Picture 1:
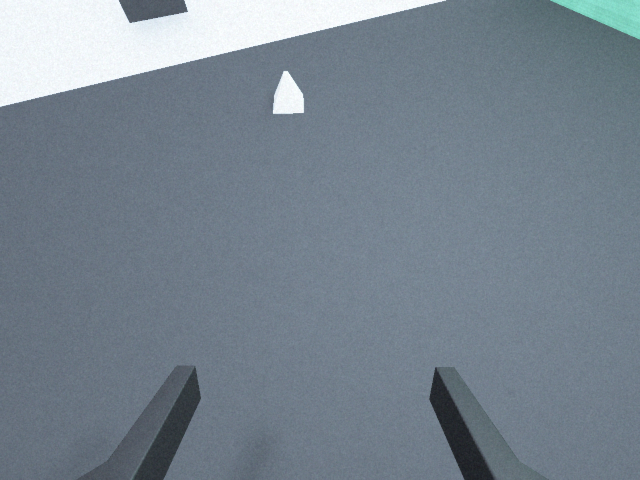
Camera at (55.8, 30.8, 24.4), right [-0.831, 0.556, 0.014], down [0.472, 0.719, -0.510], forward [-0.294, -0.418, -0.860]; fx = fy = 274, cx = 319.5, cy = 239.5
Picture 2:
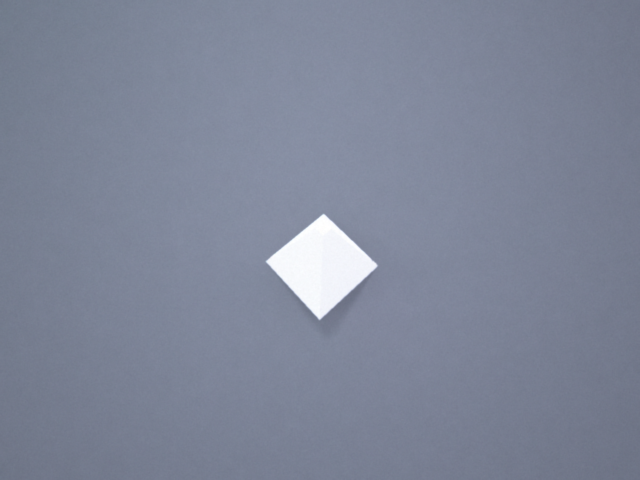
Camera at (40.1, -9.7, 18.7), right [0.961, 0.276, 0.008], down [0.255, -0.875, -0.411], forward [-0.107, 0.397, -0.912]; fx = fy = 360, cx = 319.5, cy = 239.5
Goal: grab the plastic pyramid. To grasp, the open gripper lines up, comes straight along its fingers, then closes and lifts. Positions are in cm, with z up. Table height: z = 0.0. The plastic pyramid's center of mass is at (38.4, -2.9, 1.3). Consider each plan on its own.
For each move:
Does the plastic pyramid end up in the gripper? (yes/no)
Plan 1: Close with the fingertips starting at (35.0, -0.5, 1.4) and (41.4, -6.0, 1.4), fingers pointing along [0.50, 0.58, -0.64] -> yes
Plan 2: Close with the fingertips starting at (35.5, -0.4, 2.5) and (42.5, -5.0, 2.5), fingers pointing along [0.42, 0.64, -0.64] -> yes
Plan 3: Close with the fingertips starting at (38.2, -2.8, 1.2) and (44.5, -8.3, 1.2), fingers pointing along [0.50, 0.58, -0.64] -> no
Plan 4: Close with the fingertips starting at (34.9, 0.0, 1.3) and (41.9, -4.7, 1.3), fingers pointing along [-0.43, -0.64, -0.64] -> yes
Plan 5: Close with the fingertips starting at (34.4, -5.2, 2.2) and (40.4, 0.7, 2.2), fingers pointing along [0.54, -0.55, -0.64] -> no
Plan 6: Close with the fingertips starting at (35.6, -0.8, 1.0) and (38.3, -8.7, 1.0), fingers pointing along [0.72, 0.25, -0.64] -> no
